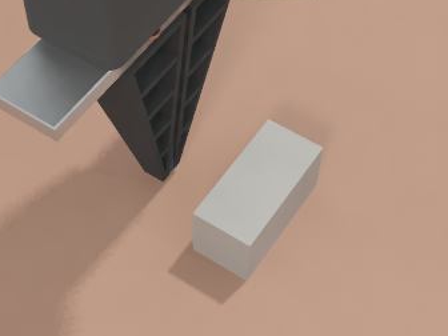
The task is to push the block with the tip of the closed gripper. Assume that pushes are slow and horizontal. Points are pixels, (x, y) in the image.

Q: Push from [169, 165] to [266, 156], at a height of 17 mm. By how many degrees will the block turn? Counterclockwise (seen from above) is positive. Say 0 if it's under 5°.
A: -23
